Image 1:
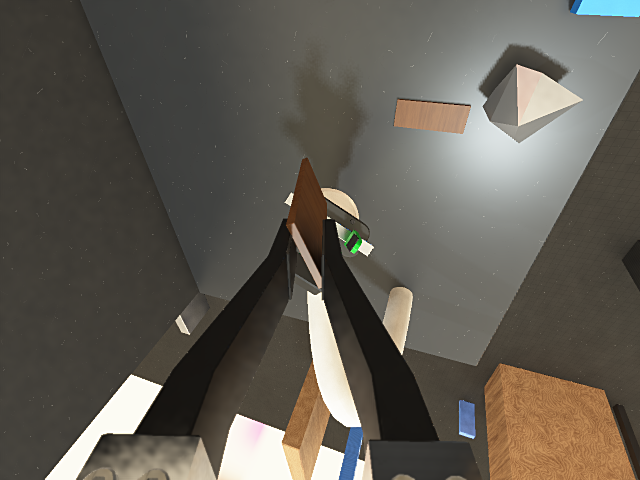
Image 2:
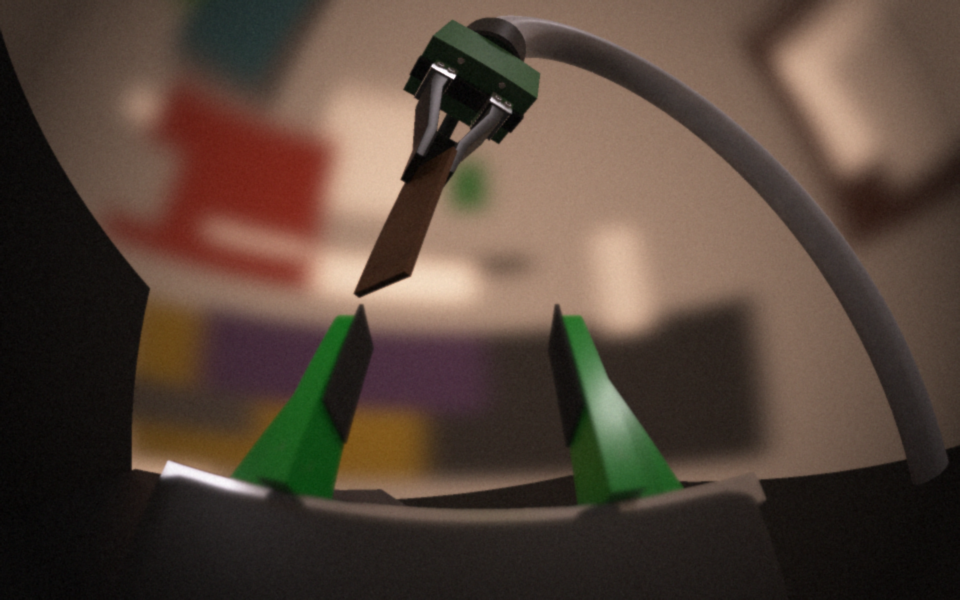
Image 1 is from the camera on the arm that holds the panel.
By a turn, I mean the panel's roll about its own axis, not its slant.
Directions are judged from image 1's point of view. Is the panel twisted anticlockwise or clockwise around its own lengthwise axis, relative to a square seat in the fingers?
anticlockwise

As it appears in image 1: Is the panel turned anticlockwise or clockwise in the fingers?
anticlockwise

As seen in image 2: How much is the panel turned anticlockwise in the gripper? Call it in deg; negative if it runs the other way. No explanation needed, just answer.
-22
